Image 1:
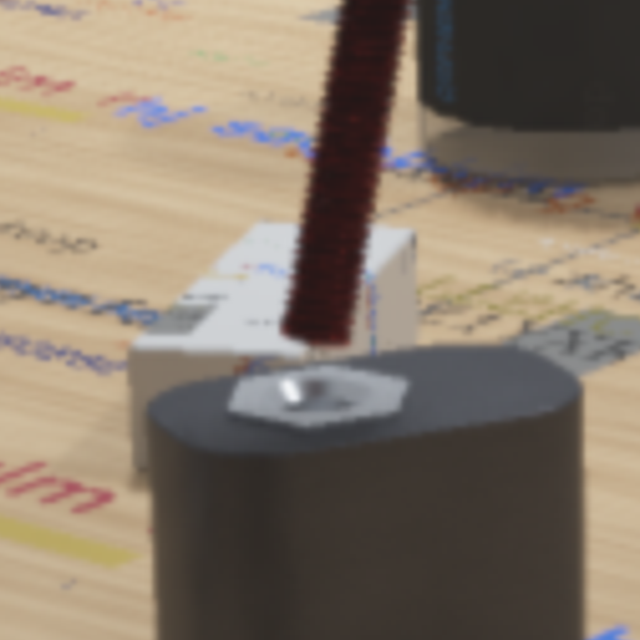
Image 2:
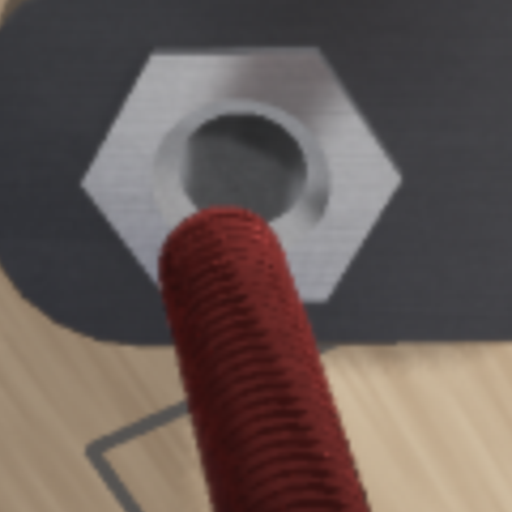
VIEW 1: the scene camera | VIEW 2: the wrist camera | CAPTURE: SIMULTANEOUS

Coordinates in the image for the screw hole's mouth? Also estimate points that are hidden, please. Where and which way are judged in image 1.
(318, 394)
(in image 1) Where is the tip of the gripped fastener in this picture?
(314, 339)
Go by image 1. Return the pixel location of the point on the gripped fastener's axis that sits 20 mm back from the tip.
(341, 188)
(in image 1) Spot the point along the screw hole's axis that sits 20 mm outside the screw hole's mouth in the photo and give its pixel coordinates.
(313, 246)
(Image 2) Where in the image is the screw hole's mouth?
(241, 181)
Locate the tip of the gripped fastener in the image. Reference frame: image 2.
(219, 259)
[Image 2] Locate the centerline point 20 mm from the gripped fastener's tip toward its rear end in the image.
(259, 399)
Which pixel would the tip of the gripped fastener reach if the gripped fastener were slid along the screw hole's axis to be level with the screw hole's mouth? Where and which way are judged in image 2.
(227, 208)
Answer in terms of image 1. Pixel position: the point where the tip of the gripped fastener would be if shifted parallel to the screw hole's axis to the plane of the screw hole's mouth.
(316, 401)
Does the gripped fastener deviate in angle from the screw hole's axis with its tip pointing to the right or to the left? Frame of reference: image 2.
Left
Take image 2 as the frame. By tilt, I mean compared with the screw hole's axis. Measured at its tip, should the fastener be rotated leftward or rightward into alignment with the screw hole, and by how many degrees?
Rightward, 12°
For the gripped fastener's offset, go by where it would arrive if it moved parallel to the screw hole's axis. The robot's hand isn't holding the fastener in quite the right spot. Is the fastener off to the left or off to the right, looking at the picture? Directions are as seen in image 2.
It's off to the left.
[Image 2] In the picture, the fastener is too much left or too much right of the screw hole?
Too much left
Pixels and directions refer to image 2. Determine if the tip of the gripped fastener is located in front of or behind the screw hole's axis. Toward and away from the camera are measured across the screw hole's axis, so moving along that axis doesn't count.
Behind
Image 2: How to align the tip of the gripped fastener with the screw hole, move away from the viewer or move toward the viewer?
Toward
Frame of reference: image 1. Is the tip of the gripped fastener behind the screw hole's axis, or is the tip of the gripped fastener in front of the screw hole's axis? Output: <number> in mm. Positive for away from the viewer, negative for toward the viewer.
-3
